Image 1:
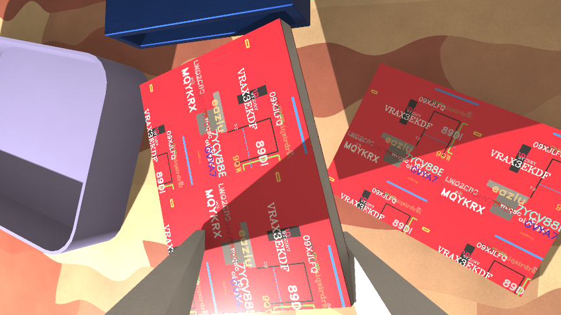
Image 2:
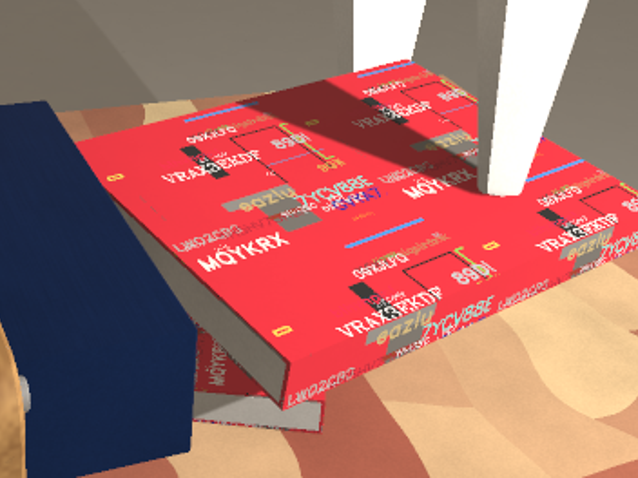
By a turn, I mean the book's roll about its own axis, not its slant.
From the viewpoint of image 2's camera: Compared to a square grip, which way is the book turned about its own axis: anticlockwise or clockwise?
Clockwise
